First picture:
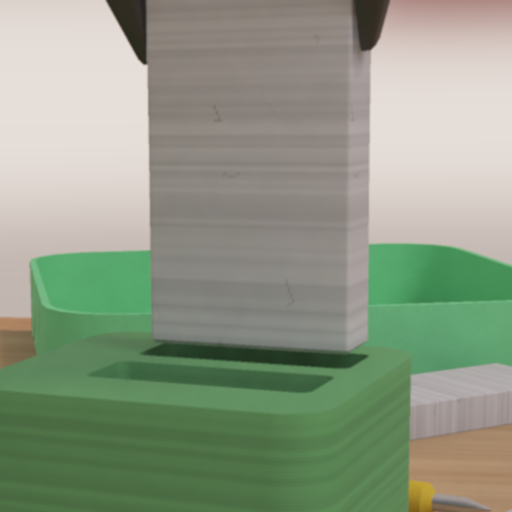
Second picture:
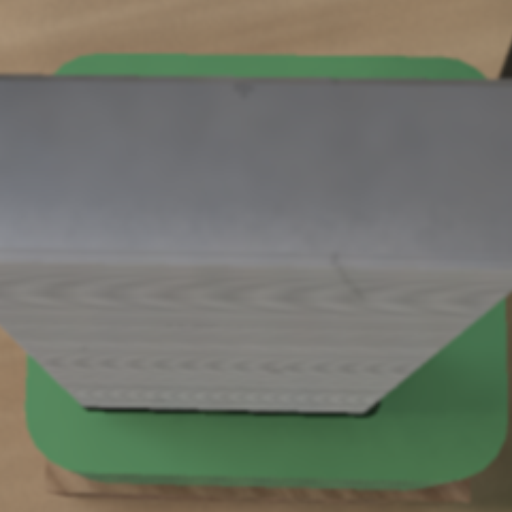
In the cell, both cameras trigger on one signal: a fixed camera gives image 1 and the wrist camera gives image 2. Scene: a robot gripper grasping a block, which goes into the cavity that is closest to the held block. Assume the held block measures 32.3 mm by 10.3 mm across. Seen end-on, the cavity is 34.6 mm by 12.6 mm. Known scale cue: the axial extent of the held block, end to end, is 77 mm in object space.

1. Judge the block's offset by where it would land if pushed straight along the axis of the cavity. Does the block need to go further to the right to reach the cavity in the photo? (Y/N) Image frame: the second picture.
Y
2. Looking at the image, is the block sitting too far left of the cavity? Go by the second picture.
Yes
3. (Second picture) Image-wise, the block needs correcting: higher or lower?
Higher
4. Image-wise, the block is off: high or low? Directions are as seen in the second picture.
Low
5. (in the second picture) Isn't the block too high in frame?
No
